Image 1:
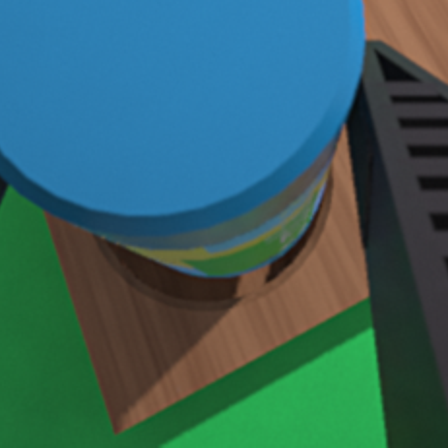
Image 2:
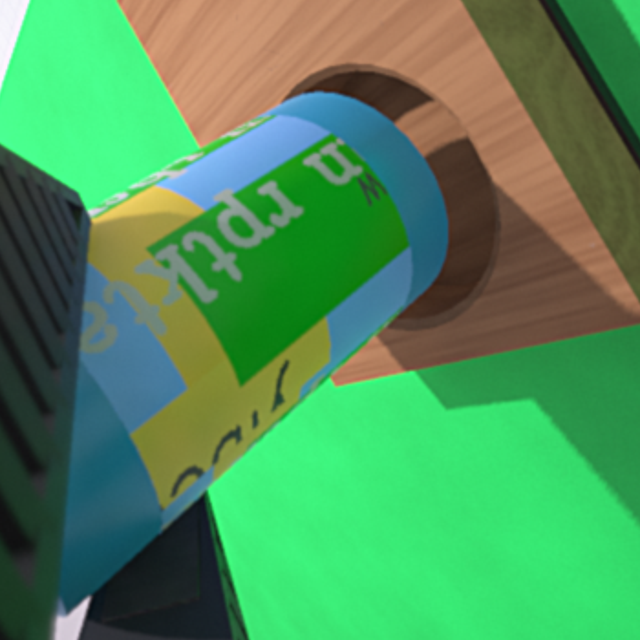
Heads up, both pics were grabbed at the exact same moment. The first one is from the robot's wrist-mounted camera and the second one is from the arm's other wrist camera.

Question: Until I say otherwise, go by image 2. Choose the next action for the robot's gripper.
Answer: Tilt the held can's tail end 5 deg up in the image and 2 deg towards the camera, pivoting on its leading end. Move the held can 2.8 mm down in the image. Then guide it straight in.
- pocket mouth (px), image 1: (211, 173)
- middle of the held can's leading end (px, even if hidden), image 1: (222, 166)
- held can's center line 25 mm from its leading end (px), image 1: (212, 144)
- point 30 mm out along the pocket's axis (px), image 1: (211, 147)
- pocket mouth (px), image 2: (364, 205)
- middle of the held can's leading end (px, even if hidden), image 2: (346, 201)
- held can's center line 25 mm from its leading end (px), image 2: (270, 255)
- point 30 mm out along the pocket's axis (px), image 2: (271, 258)
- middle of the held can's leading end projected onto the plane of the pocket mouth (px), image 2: (358, 194)
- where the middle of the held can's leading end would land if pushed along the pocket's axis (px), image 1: (221, 170)
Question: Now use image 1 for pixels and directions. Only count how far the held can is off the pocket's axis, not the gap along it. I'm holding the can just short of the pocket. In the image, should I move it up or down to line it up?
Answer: down
